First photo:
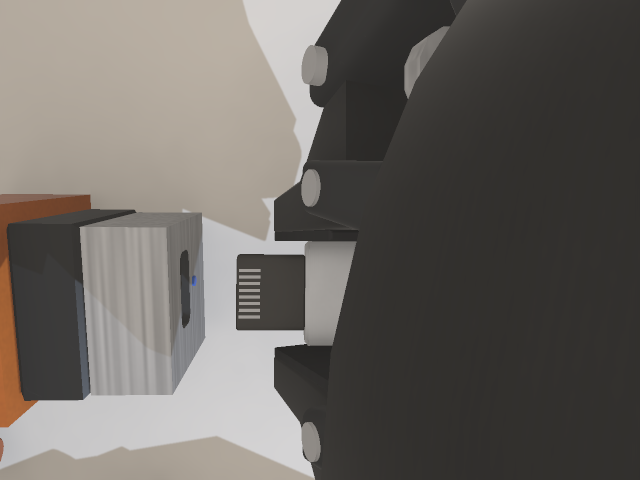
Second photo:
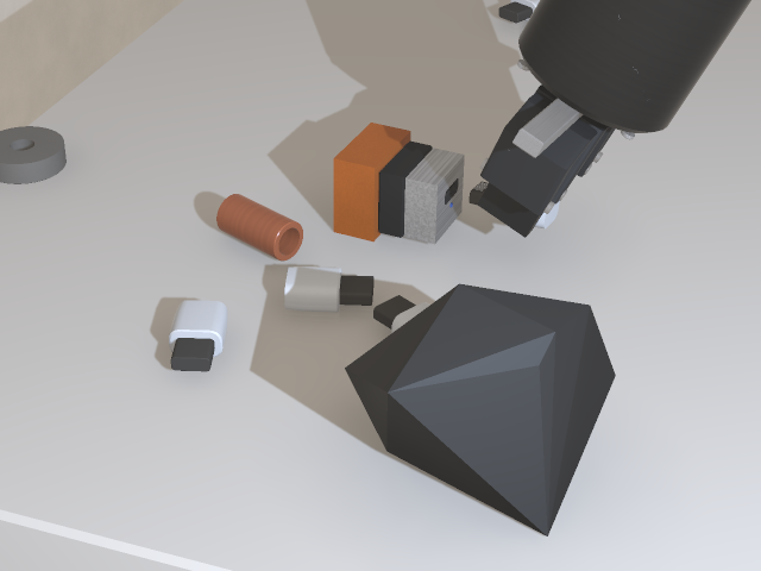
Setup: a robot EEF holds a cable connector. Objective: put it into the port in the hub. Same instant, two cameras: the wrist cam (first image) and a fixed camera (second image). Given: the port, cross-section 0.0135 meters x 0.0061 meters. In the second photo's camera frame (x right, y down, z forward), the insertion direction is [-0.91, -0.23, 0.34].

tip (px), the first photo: (237, 291)
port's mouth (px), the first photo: (185, 288)
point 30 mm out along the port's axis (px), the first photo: (354, 288)
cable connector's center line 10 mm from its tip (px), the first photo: (295, 291)
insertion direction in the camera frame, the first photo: [-1.00, -0.01, -0.05]
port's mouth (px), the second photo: (451, 191)
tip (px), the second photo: (475, 192)
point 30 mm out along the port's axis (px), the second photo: (526, 208)
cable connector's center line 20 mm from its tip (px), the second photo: (525, 204)
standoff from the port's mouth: 9 mm
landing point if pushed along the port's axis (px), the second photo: (451, 186)
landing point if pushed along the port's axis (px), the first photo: (182, 291)
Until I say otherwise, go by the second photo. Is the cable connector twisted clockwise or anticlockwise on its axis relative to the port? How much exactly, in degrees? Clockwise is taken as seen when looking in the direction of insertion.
9° clockwise
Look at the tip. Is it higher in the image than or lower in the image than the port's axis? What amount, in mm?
2 mm higher
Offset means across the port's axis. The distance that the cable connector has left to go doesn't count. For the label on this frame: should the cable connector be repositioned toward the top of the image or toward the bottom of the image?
Bottom
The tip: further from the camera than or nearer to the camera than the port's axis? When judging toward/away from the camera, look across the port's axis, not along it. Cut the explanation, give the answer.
nearer
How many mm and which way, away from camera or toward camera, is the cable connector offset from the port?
1 mm toward the camera.
